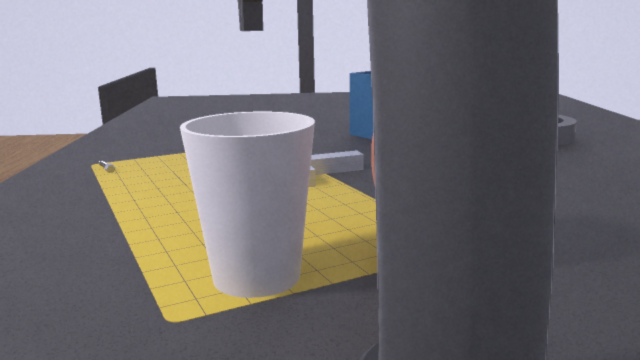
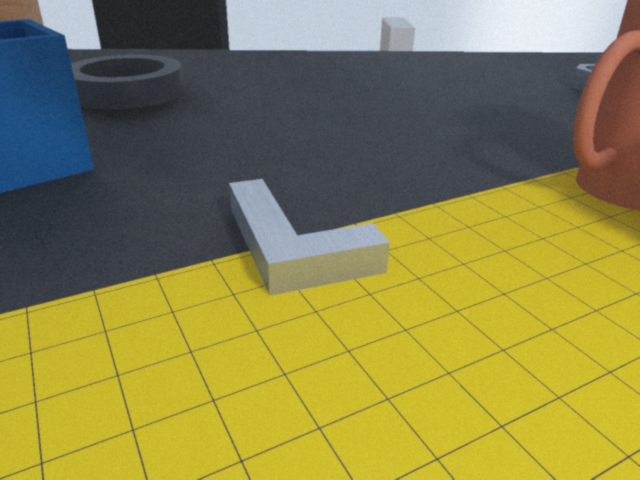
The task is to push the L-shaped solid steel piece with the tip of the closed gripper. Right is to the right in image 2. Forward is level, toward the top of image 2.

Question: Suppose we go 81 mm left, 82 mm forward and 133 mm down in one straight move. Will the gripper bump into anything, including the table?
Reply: No.
